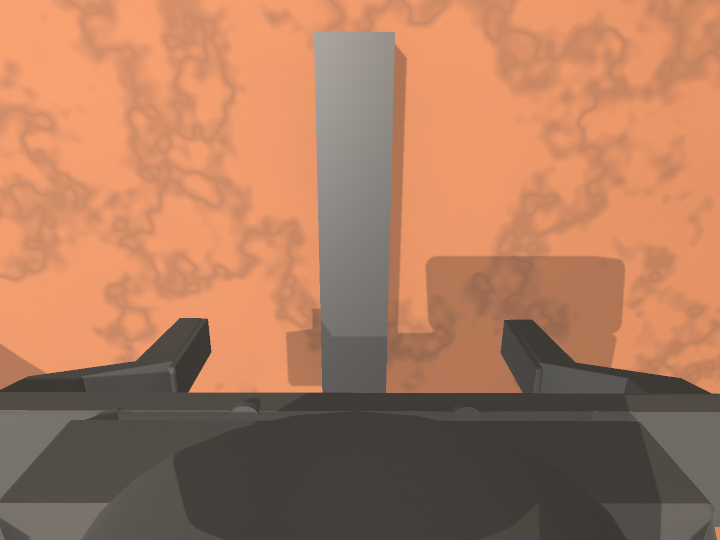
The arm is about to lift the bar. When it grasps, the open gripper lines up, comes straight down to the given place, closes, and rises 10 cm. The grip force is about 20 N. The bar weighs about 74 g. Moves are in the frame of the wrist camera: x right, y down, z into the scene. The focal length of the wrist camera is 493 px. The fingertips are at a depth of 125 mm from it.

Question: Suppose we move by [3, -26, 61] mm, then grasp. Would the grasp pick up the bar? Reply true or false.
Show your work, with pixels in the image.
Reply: Open fingertips: [267, 244] and [464, 245]
Their height above the table: 26 mm
Way in: clear.
Between the pads: nothing. They close 5 mm short of it.
Answer: false
